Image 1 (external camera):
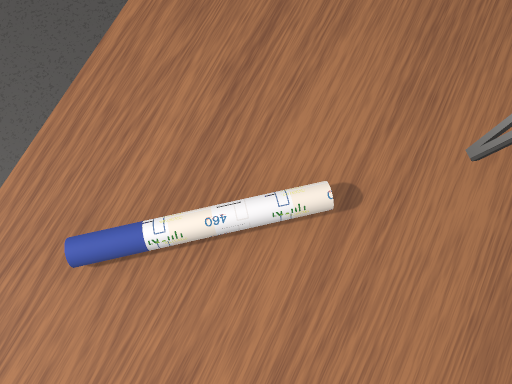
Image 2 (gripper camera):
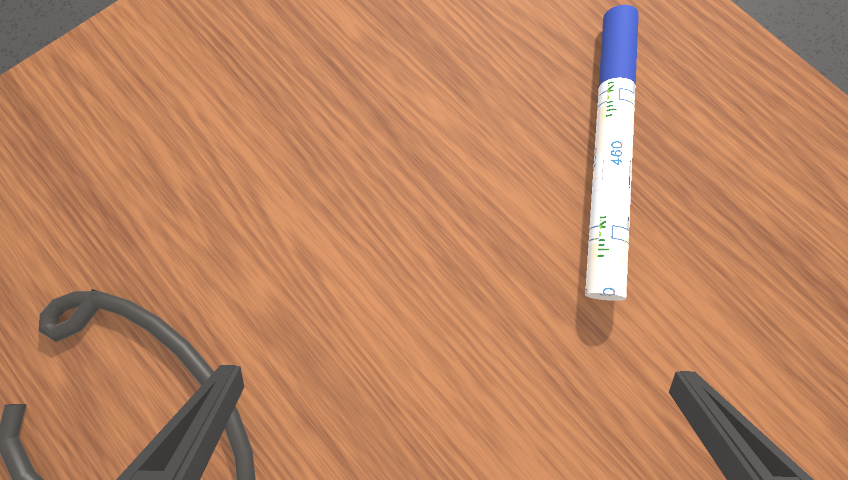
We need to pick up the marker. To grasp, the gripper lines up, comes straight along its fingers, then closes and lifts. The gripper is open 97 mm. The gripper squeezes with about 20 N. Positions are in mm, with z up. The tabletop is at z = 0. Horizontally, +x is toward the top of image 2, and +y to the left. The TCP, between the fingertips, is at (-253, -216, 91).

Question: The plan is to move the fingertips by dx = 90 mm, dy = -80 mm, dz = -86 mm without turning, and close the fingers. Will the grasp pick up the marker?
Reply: Yes.
